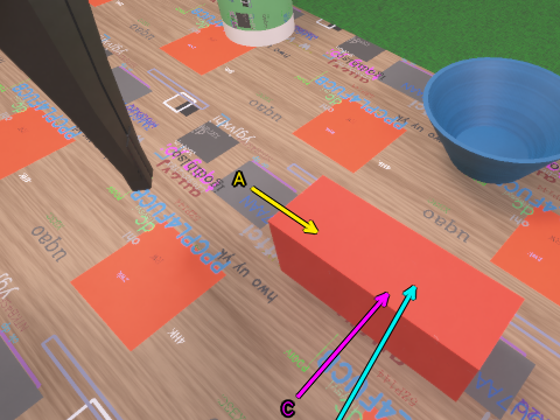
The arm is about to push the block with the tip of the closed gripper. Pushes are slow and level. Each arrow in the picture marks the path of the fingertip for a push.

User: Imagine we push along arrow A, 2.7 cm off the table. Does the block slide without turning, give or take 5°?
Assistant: Yes.

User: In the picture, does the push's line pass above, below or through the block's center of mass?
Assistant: Through it

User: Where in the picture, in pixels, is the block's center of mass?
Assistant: (386, 282)

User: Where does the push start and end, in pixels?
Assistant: From (252, 188) to (315, 231)
